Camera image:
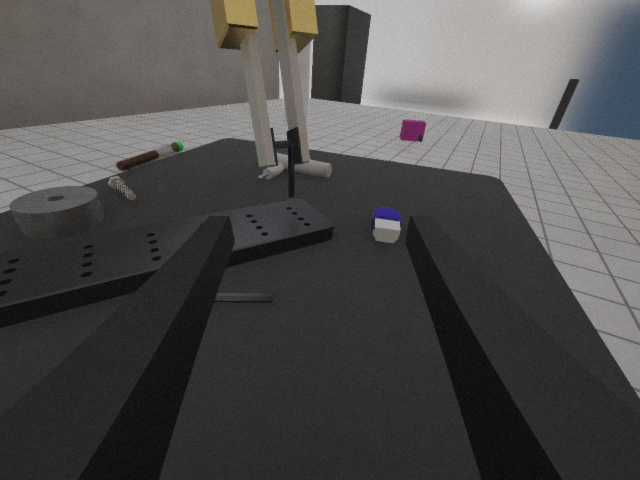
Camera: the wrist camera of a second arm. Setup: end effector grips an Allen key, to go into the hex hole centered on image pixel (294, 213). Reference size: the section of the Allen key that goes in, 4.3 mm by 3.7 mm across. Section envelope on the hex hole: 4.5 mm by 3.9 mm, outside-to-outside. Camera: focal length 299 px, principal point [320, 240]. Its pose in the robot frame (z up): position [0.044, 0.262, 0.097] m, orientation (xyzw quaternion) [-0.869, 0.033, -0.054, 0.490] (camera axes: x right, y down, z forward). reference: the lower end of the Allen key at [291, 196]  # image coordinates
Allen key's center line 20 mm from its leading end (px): [291, 166]
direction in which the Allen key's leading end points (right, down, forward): [-0.04, 0.86, 0.51]
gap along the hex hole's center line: 9.7 mm
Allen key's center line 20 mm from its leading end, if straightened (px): [292, 166]
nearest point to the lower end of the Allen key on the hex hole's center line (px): [294, 199]

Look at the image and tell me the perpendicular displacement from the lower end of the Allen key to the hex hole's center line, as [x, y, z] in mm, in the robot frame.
[2.0, -4.7, 0.0]

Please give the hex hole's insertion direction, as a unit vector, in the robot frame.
[0.00, 0.00, -1.00]

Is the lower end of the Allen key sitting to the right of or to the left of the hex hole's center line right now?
left

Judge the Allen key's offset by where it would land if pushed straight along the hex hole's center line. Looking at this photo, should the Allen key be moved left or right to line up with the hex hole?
It should be moved right.

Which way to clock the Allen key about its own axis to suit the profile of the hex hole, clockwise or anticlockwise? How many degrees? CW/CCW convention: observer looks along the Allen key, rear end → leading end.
Hard to tell from this view: somewhere between 41° clockwise and 29° anticlockwise. I'd look again from closer, or from another side.

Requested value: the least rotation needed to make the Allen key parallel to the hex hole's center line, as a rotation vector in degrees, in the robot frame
[0, 1, 0]

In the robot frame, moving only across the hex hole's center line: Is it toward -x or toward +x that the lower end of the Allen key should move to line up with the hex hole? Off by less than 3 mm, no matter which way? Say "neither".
neither
